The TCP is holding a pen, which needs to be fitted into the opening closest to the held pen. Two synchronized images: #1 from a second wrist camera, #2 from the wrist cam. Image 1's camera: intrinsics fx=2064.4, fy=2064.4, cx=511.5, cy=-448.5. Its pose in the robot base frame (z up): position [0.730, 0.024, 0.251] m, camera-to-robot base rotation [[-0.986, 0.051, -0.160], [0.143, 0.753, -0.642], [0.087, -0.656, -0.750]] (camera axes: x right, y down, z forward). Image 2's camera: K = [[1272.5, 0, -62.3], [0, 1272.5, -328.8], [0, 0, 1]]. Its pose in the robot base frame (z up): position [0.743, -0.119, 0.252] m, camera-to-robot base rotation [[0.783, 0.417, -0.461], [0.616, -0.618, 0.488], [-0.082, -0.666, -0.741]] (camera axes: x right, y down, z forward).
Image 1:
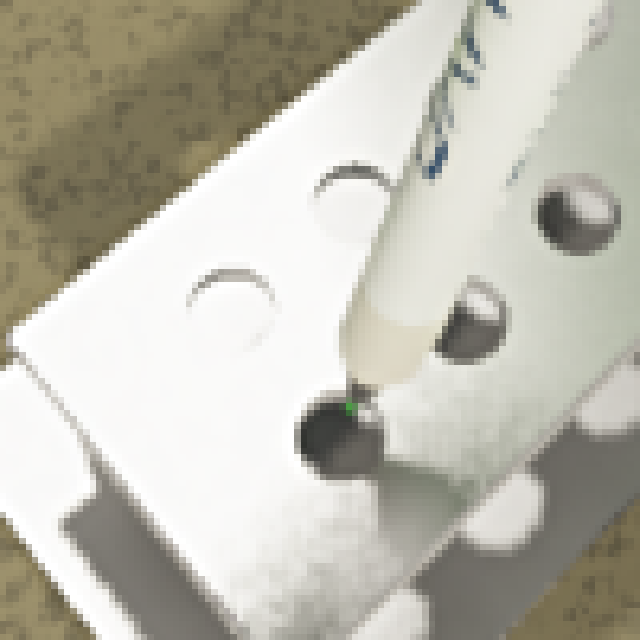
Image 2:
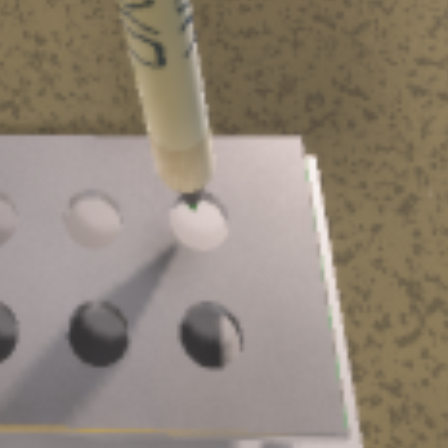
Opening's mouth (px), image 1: (340, 434)
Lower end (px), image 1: (351, 408)
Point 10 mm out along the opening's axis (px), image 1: (342, 400)
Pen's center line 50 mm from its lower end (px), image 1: (457, 176)
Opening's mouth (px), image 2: (199, 219)
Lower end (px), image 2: (193, 208)
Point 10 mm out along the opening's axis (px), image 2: (203, 198)
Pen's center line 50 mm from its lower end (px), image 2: (164, 54)
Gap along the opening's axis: 5.2 mm
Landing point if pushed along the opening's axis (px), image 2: (191, 219)
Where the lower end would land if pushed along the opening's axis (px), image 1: (349, 426)
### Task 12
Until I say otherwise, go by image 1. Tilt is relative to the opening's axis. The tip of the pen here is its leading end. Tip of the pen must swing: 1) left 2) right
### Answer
2
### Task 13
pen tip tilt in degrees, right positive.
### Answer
-8
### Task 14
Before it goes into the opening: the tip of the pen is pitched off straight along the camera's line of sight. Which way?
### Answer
Toward the lens
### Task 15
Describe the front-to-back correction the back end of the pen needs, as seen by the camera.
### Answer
Leaning toward the camera
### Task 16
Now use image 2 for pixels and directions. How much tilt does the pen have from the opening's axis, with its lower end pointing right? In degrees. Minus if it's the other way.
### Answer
+9
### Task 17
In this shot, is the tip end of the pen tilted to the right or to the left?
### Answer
It's tilted to the right.
